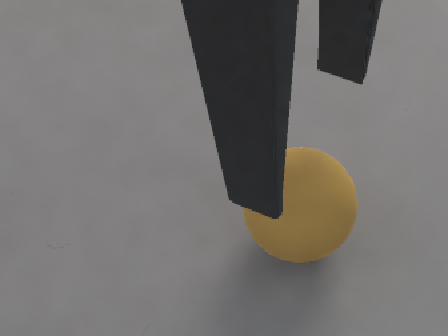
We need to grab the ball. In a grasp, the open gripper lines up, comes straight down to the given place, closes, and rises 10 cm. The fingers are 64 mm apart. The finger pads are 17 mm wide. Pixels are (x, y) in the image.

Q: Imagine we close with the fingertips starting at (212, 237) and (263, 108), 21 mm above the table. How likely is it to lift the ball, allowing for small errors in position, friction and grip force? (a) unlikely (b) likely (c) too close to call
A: a
